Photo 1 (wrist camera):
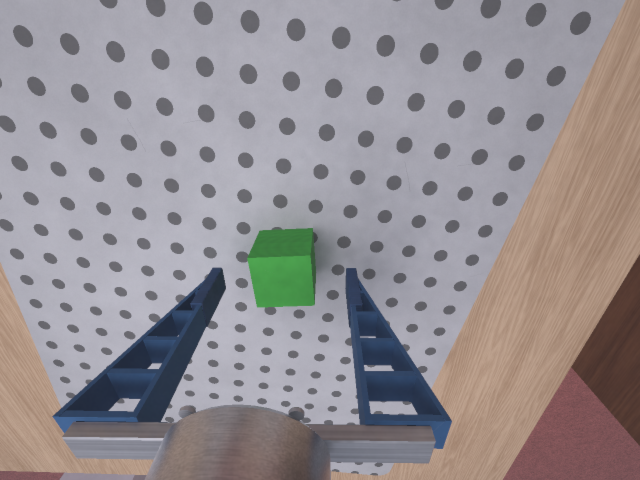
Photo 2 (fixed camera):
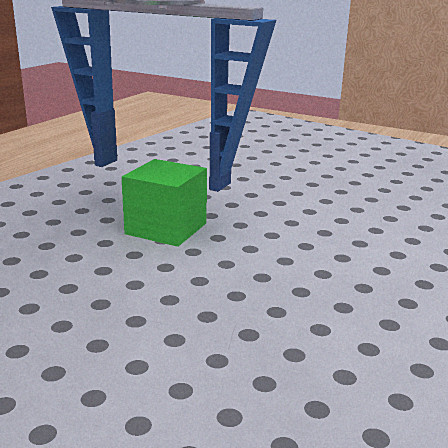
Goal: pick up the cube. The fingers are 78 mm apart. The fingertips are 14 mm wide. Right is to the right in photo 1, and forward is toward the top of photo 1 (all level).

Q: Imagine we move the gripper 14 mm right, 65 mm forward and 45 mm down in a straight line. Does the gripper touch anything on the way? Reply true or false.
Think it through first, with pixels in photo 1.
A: Path of the gripper's tip: (284, 278) to (307, 160)
Height above the table: 38 mm to -6 mm
After 70 mm, a finger hits the table at (373, 163).
Answer: true
